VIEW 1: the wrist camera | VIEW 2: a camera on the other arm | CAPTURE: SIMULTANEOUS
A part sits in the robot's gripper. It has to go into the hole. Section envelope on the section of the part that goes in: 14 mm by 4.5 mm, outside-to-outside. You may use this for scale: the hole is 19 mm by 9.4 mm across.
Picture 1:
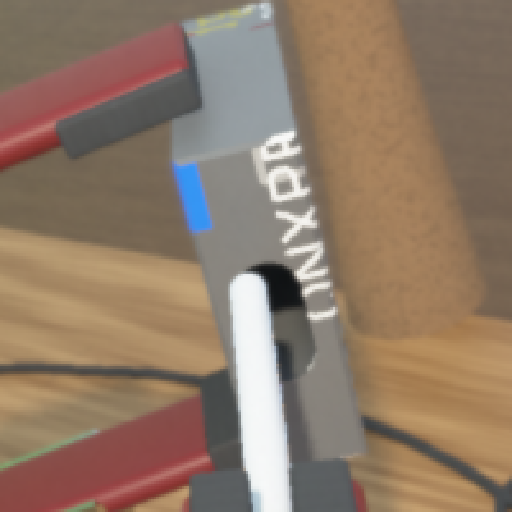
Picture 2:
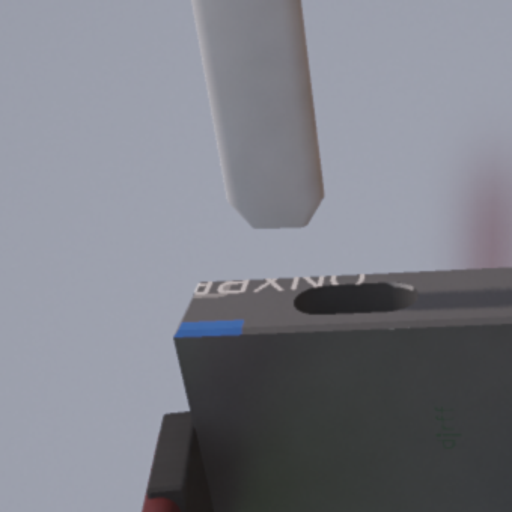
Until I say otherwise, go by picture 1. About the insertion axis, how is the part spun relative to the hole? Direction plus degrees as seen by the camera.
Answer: CW 5°
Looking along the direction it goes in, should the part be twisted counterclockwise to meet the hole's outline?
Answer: Yes.
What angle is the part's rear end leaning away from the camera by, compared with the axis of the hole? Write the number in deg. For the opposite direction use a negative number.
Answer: 0
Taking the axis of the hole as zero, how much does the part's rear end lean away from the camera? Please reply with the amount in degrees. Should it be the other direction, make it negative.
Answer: 0
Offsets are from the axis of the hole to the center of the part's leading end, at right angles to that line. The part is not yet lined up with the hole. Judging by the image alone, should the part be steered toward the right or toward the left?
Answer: Toward the right
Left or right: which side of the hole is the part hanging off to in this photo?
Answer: left
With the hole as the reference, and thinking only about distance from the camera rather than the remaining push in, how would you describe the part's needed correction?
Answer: Further from the camera
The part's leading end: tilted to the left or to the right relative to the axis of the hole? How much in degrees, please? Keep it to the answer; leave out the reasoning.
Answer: 0°
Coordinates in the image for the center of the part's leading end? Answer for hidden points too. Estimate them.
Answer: (251, 309)
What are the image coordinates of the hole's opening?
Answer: (275, 323)
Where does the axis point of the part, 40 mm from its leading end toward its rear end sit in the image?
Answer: (268, 470)
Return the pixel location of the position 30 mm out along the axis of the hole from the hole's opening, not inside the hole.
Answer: (289, 431)
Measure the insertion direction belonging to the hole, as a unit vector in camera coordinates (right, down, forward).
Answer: [-0.03, -0.51, 0.86]
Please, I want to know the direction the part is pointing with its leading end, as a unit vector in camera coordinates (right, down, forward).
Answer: [-0.03, -0.51, 0.86]
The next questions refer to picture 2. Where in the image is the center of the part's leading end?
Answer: (279, 224)
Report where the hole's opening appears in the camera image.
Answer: (355, 298)
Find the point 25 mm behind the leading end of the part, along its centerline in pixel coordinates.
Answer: (252, 45)
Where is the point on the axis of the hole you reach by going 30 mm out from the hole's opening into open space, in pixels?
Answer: (334, 100)
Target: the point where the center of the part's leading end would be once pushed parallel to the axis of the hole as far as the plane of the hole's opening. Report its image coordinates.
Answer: (292, 307)
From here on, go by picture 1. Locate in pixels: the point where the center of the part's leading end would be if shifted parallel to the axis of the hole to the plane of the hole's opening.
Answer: (247, 266)
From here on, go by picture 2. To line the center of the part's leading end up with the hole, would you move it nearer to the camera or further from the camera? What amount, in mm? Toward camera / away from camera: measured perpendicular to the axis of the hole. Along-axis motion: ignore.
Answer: further, 0.2 mm
